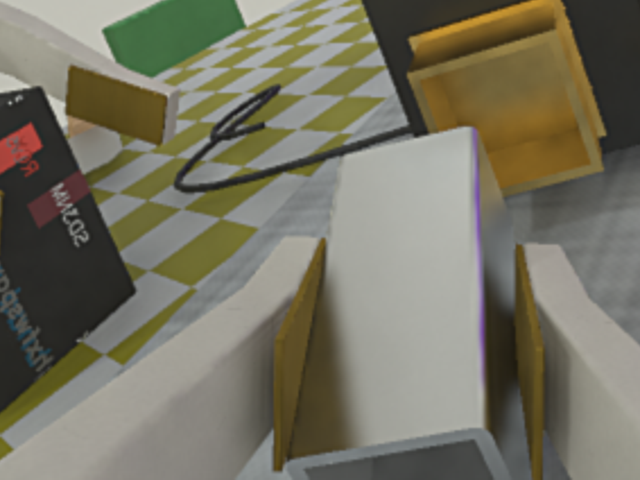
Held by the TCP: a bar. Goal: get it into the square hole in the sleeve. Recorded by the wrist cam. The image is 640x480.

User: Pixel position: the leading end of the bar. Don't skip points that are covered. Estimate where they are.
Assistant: [427, 193]
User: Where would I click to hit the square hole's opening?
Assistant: [505, 122]
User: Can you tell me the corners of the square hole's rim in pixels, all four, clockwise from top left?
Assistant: [419, 80], [549, 41], [591, 164], [463, 198]
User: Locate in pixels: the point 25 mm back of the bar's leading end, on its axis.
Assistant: [423, 292]
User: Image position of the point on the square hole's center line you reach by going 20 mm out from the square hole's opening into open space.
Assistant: [503, 163]
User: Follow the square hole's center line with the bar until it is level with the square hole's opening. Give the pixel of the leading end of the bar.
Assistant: [438, 146]
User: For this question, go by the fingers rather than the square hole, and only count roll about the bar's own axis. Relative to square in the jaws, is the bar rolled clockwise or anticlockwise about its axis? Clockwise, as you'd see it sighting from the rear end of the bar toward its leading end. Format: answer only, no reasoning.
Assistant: anticlockwise
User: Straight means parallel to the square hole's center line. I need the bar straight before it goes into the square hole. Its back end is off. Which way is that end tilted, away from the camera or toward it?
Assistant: Away from the camera.
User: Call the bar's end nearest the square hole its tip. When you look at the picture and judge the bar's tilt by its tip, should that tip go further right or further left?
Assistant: The tip should go further right.
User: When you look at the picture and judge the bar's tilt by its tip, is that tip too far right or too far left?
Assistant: The tip is too far left.
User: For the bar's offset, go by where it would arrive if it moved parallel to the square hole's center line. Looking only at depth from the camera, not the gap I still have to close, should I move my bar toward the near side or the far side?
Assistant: Toward the near side.
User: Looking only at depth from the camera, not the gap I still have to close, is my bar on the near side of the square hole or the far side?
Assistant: It's on the far side.
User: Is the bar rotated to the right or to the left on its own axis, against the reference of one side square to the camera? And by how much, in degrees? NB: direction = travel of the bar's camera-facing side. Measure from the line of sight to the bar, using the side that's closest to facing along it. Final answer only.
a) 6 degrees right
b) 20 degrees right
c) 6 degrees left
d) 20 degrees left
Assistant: d
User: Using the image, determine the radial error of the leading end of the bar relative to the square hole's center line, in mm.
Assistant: 17.2 mm
